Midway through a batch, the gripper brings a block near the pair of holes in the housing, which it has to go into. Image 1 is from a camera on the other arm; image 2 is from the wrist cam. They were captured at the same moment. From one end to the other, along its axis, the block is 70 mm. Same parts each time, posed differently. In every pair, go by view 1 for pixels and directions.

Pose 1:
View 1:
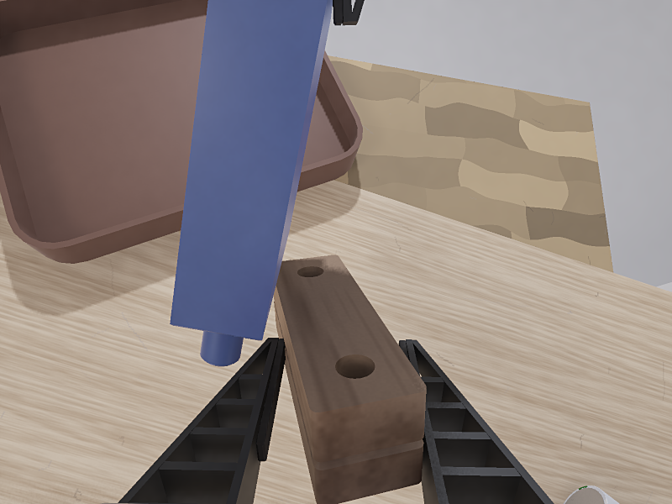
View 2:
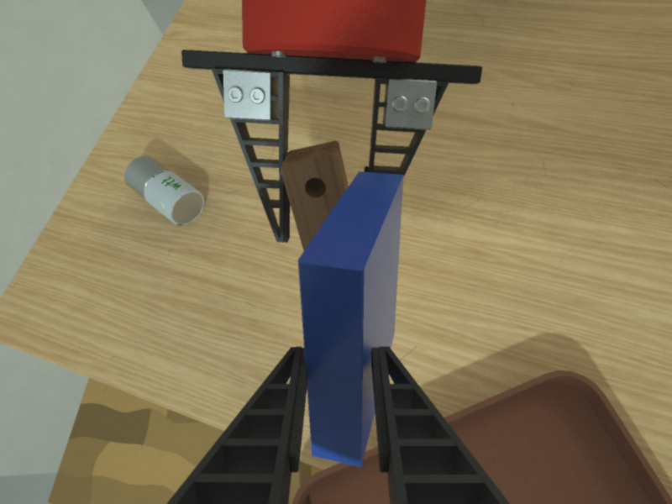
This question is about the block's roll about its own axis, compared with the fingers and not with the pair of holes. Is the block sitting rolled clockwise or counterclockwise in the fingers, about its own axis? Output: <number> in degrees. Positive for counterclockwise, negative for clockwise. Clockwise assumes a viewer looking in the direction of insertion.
0

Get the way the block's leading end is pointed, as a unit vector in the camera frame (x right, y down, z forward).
[-0.22, 0.93, 0.30]

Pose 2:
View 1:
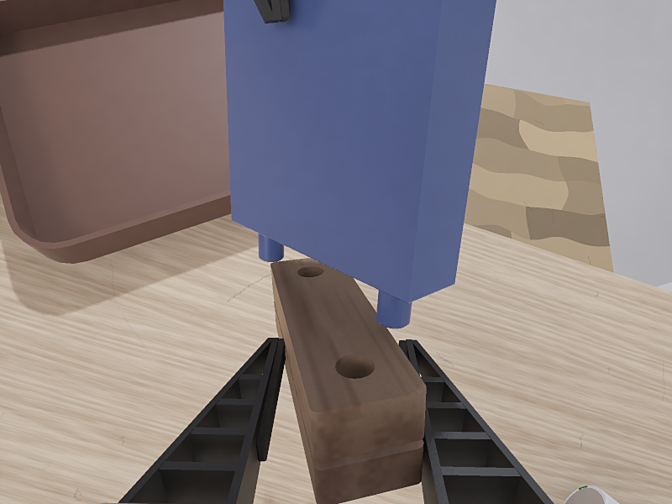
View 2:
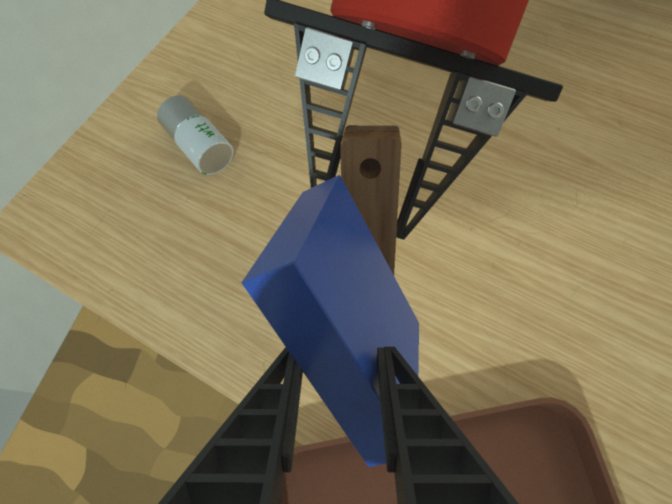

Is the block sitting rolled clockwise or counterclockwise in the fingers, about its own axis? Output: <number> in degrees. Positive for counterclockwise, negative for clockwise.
28

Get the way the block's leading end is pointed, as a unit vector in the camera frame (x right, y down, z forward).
[-0.05, 0.94, 0.34]

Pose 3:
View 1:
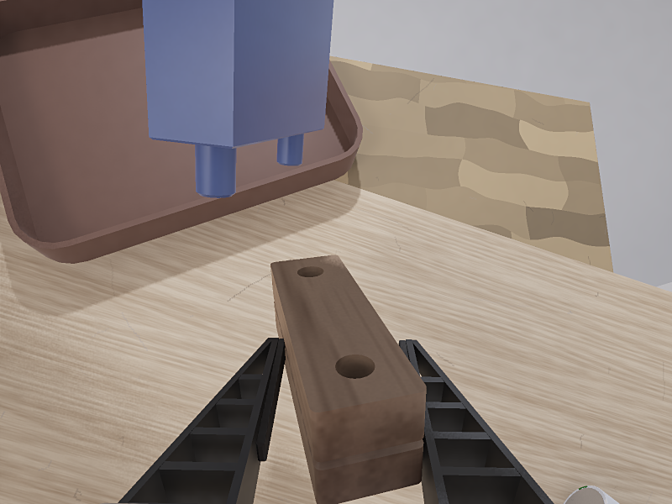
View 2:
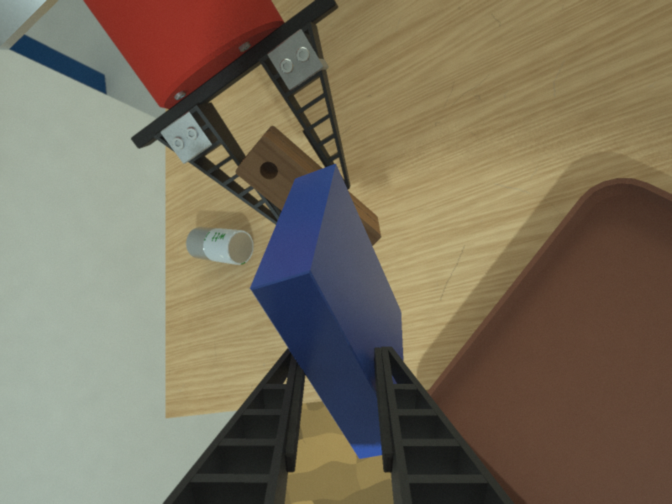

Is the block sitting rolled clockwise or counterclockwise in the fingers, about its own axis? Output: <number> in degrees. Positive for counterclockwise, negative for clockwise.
22

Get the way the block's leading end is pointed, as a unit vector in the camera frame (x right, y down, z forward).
[-0.09, 0.94, 0.32]

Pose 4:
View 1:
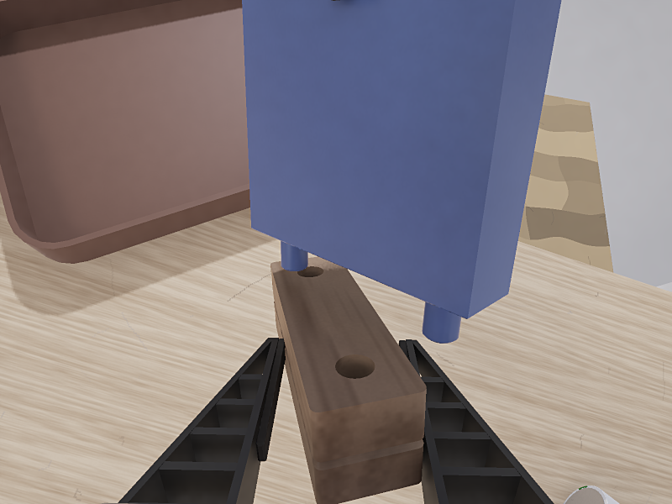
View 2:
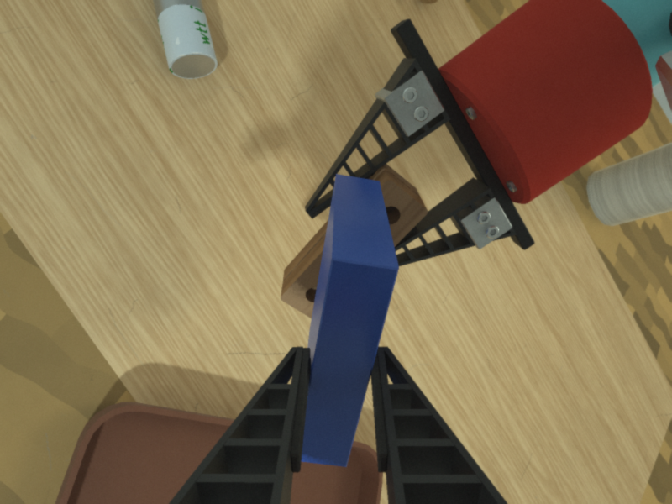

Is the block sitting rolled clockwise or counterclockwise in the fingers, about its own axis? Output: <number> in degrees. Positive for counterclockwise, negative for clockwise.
-10

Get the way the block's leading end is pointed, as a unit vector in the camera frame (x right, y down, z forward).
[-0.03, 0.94, 0.35]
